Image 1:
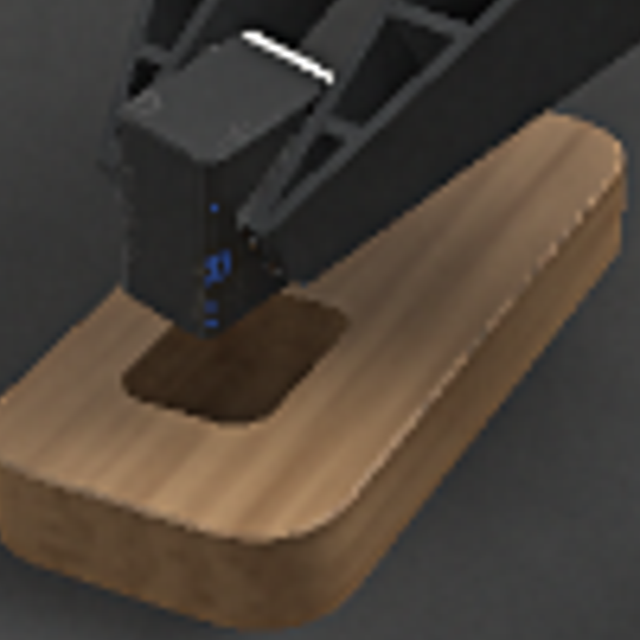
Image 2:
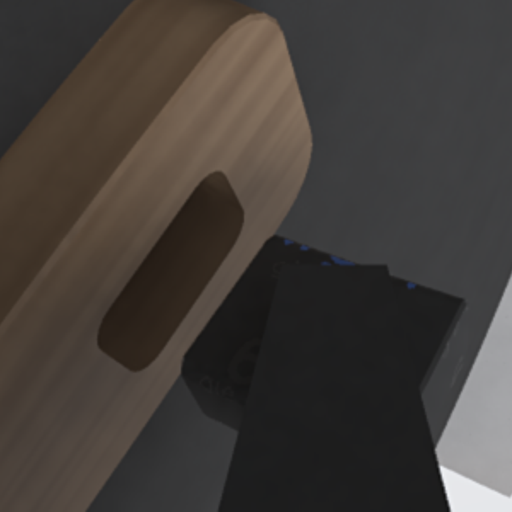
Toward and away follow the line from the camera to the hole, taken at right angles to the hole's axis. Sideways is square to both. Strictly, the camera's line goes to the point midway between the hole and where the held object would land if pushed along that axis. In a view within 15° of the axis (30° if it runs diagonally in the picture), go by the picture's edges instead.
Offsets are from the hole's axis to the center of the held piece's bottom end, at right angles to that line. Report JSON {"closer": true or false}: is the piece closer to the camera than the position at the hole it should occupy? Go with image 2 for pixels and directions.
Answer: {"closer": false}
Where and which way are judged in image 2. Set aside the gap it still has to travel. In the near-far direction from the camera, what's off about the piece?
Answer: It's too far from the camera.
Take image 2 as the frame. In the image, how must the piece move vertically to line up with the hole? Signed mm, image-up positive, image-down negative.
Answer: +1 mm
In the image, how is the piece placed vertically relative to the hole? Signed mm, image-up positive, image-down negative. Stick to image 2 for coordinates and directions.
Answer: -1 mm
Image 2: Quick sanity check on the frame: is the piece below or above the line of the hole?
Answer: Below
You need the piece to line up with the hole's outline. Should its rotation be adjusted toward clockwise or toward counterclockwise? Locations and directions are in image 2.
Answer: It should be adjusted toward counterclockwise.
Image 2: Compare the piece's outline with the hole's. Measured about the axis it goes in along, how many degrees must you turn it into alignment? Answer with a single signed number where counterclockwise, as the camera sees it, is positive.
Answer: +13 degrees
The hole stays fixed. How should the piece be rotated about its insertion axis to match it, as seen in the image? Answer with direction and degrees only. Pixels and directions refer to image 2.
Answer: counterclockwise 13 degrees
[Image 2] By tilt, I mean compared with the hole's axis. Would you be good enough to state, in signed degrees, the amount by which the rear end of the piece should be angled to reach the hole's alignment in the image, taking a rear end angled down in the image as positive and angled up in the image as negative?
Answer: +6°
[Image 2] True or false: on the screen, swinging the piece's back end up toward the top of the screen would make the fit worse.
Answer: True
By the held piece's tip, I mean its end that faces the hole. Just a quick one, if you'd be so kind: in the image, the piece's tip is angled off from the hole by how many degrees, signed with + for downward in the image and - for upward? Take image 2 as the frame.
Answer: +6°
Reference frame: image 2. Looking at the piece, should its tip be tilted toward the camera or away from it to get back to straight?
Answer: toward
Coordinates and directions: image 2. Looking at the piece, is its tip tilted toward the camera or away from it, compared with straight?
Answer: away
